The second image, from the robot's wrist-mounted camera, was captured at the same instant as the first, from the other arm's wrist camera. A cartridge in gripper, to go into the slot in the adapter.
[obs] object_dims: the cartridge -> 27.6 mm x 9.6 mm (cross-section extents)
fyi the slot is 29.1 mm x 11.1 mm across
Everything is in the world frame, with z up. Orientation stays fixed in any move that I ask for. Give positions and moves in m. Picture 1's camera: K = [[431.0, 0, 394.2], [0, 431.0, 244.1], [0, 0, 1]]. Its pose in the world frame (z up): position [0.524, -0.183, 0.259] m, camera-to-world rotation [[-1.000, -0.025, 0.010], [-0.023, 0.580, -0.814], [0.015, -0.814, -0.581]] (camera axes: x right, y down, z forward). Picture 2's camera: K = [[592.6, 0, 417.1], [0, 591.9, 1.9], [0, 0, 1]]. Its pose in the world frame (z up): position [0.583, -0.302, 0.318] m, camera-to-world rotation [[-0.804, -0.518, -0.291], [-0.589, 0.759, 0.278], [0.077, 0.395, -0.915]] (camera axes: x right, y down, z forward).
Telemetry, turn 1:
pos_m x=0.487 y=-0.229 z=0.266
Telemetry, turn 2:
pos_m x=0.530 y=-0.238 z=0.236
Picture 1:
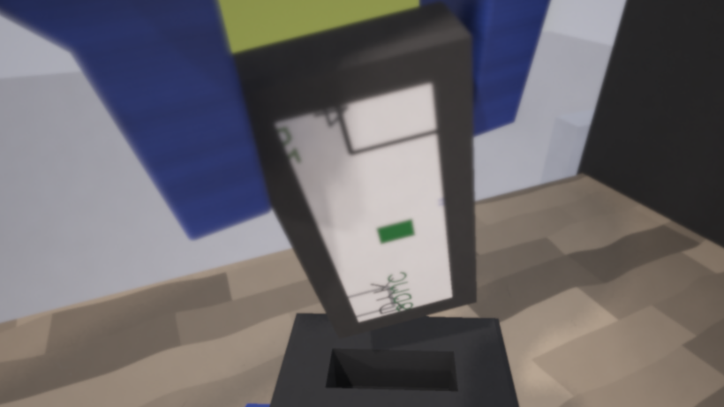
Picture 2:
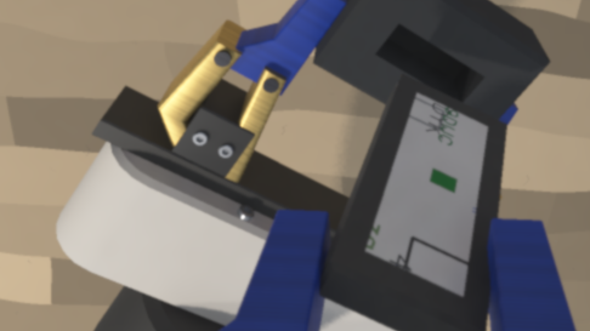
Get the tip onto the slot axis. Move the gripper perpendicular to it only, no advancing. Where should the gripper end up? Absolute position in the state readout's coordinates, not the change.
x=0.532 y=-0.237 z=0.236
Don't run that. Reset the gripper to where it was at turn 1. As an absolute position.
x=0.487 y=-0.229 z=0.266
